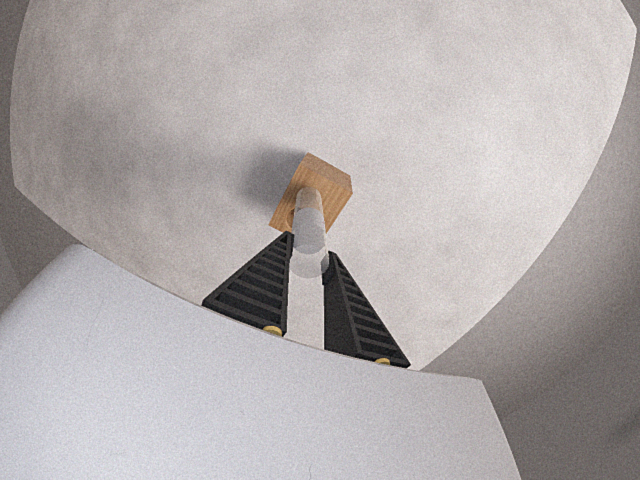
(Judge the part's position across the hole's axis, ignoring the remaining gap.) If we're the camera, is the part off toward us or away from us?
toward us
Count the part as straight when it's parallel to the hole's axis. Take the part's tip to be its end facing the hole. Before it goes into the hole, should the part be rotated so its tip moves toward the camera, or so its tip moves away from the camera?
It should be rotated so its tip moves toward the camera.
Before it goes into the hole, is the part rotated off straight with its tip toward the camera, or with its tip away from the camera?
It's rotated with its tip away from the camera.
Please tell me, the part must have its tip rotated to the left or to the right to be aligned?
To the right.
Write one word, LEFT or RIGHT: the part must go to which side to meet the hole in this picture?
LEFT
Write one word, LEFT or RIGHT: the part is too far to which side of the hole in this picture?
RIGHT
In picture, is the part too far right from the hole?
Yes
